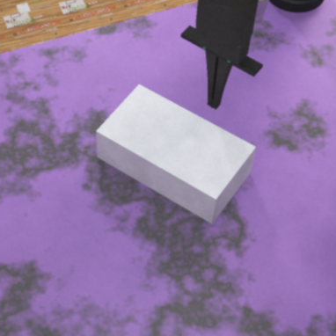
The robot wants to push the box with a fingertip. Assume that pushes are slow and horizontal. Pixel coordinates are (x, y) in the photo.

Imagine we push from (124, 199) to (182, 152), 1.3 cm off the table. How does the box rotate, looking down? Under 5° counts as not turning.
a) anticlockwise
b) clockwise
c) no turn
c
